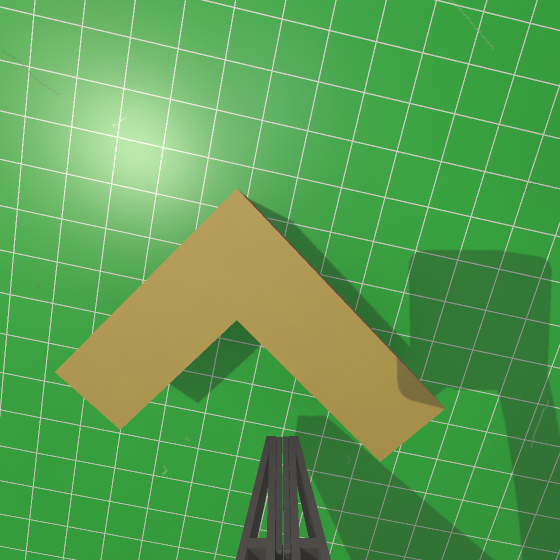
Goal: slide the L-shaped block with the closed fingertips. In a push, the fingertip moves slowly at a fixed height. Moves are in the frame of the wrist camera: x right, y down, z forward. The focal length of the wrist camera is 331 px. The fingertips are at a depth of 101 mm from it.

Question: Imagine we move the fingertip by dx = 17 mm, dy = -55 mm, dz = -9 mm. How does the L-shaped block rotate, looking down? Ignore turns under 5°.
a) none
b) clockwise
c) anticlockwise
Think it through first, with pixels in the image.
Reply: The push goes from (282, 448) to (343, 264).
In the image, it goes mostly up.
The center of mass is at (256, 321). Projected to the push's height, it's at (255, 327).
The push's line passes right of the center of mass.
Pushing up, right of the center of mass, turns it counterclockwise.
Answer: c
